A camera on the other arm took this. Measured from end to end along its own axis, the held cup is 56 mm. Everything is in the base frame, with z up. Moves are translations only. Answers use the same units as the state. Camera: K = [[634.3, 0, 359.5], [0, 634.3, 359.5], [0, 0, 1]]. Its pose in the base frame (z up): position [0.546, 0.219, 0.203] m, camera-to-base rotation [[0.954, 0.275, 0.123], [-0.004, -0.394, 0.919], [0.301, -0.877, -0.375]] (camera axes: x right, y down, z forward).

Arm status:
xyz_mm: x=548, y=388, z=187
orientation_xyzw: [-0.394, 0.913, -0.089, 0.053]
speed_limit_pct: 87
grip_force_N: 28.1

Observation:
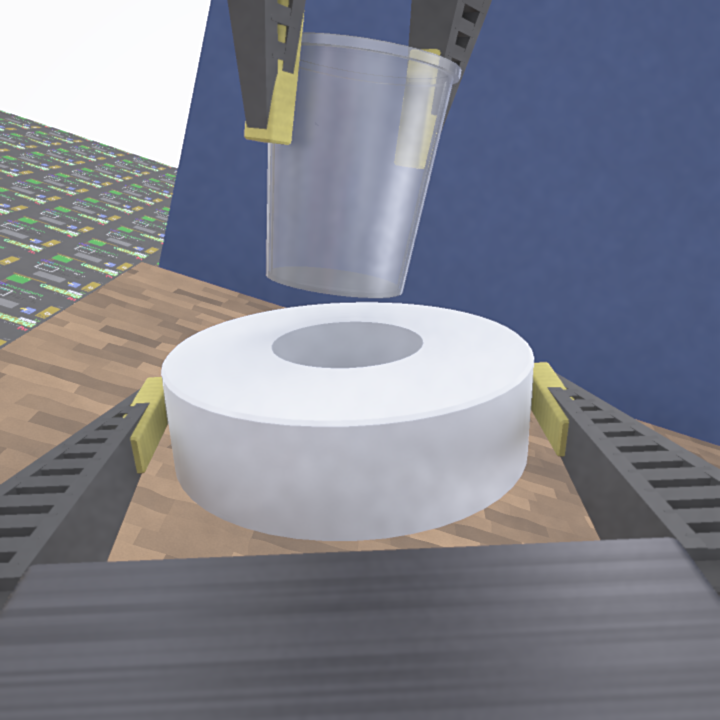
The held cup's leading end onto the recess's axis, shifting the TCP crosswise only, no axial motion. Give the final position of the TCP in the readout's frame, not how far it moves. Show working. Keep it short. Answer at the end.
Now at x=548, y=388, z=187
Move by x=3, y=-11, z=2
x: 548 + 3 = 551
y: 388 - 11 = 377
z: 187 + 2 = 189
=> x=551, y=377, z=189
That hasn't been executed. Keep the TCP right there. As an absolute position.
x=548, y=388, z=187
